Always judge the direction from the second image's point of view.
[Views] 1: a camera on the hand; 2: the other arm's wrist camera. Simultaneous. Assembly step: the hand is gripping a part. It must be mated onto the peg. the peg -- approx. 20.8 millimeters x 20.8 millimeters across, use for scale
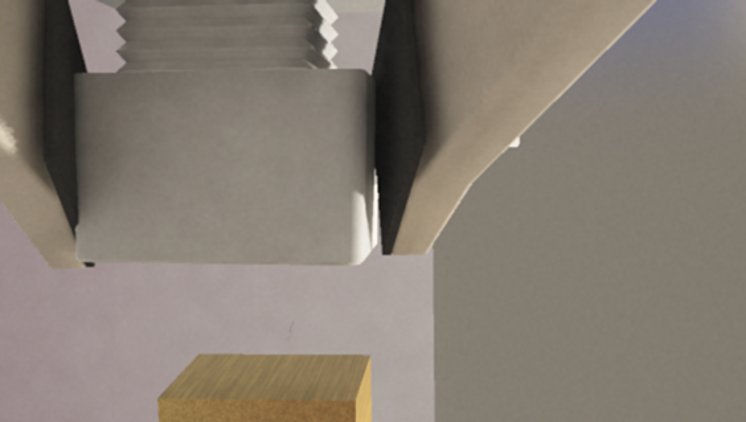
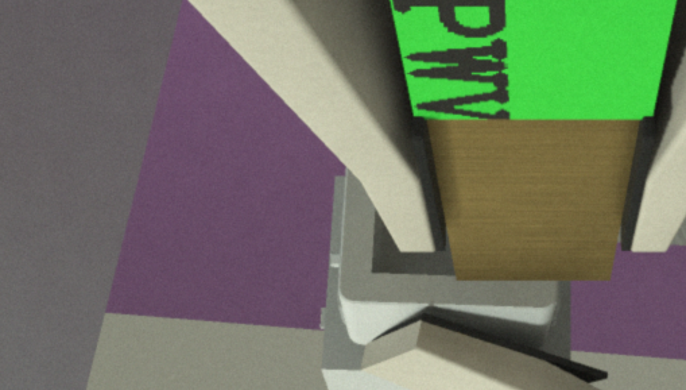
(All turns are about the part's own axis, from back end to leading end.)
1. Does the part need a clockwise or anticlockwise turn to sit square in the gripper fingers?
Clockwise
